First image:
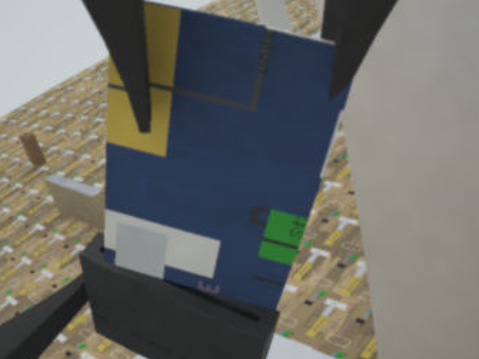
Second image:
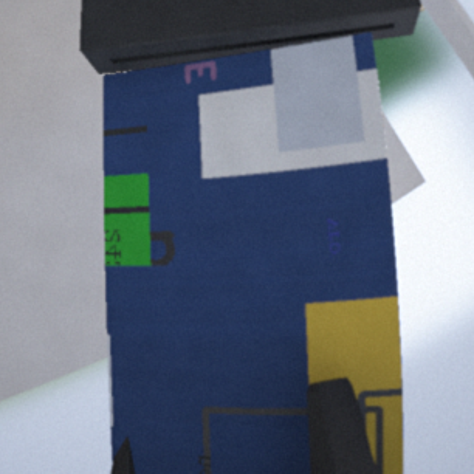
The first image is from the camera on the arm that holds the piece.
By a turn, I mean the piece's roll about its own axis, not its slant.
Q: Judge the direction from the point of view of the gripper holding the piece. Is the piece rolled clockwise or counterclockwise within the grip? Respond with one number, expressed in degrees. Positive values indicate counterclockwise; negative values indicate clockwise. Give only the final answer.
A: -17
